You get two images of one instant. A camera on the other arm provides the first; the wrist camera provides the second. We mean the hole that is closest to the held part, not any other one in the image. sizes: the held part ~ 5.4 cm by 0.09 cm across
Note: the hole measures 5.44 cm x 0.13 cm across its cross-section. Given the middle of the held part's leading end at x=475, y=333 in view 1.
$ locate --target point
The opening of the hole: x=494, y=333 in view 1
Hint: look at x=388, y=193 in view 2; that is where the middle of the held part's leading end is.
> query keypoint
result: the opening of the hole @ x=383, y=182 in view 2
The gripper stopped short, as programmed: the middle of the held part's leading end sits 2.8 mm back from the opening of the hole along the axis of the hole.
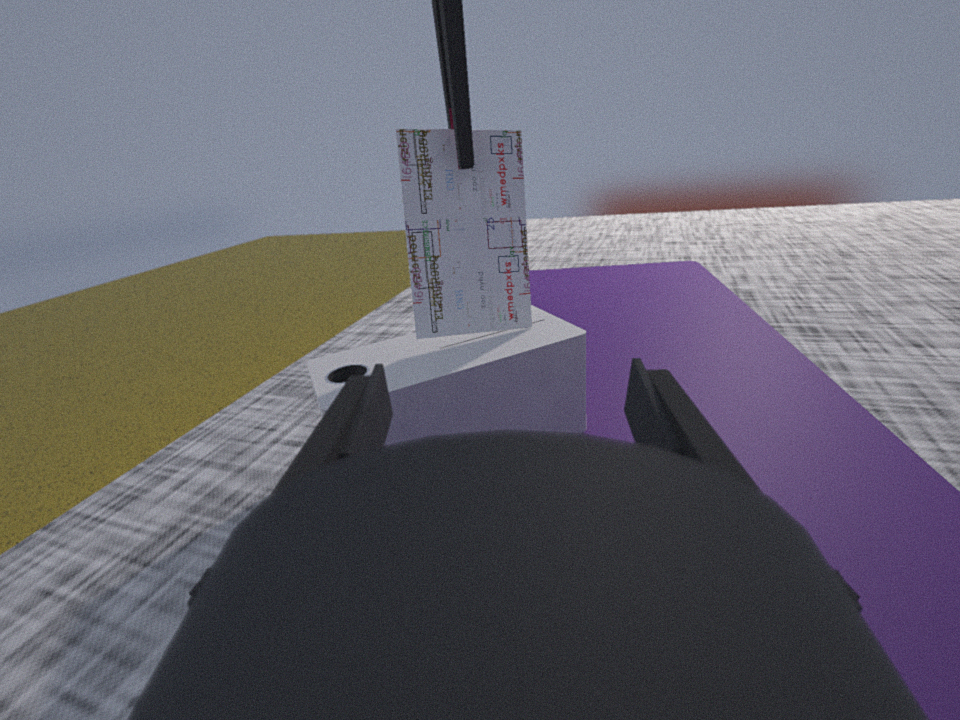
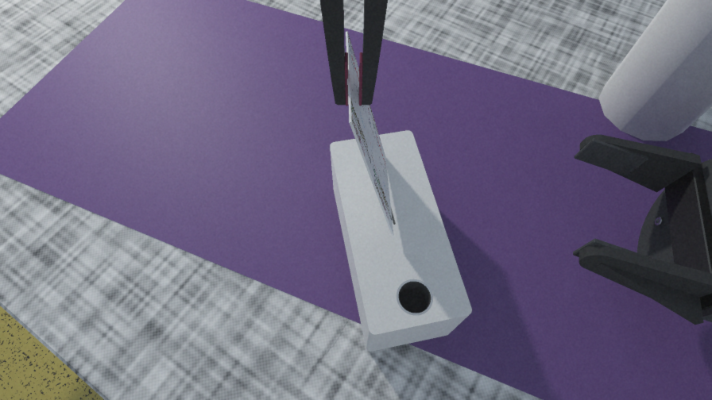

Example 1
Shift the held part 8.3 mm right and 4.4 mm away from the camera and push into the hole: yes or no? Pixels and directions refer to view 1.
No. Swing the held part's upper end 15° towards the camera, pivoting on its tip. Twist it 9° counterclockwise, as seen from its upper end. Then make that move, and slide it straight in.
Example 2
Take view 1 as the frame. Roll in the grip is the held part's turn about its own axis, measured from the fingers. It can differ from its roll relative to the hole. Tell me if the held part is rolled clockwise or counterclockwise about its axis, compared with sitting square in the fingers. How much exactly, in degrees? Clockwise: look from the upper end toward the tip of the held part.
counterclockwise, 2°
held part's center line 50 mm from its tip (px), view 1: x=467, y=218
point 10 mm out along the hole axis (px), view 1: x=492, y=312
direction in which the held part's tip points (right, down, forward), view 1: [0.07, 0.98, 0.17]
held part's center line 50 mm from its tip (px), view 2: x=368, y=134
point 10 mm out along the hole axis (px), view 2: x=384, y=173
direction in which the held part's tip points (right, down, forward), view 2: [0.25, 0.54, 0.81]
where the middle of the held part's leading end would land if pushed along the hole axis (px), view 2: x=388, y=196
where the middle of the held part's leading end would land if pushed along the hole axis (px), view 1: x=476, y=338
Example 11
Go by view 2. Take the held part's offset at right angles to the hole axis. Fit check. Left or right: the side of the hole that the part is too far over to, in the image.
Right
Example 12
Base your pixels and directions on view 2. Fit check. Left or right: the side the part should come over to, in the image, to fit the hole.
Left
